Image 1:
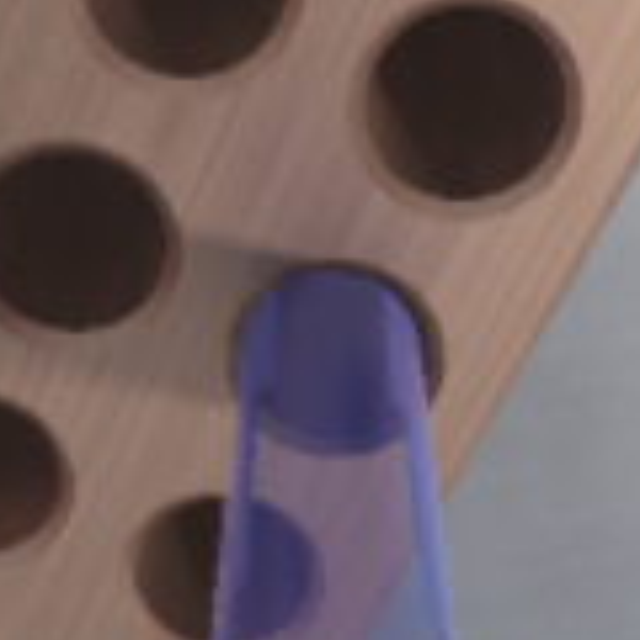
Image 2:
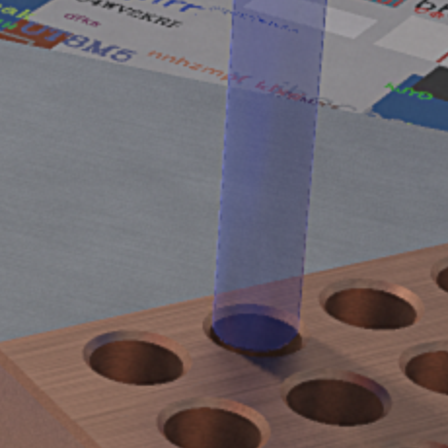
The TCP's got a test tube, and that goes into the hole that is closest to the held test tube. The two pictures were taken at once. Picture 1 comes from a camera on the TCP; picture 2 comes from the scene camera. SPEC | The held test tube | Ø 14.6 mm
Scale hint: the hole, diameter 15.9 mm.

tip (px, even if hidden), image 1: (330, 351)
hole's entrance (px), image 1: (335, 361)
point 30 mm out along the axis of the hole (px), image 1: (337, 541)
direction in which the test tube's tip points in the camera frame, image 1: [0.00, -0.45, 0.89]
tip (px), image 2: (255, 329)
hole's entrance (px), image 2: (256, 330)
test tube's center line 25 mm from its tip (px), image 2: (264, 205)
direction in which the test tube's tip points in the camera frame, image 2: [0.04, 0.80, 0.60]
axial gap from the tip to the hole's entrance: 0.8 mm
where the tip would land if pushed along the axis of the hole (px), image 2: (254, 333)
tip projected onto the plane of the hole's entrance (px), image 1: (330, 347)

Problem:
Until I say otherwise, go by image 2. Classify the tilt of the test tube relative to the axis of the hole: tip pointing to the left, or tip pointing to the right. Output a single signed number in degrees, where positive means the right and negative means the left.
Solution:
3

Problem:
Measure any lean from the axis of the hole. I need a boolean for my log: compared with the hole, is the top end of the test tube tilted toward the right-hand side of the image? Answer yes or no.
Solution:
no

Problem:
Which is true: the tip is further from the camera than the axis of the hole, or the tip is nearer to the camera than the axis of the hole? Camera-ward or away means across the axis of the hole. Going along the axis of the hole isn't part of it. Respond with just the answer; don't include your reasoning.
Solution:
nearer

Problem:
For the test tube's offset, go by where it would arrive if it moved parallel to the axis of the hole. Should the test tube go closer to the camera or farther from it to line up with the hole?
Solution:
Farther

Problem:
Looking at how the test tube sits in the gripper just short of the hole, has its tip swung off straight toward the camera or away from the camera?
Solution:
Its tip has swung 5° away from the camera.

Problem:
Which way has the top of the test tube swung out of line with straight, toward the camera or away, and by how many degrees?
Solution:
Toward the camera, 5°
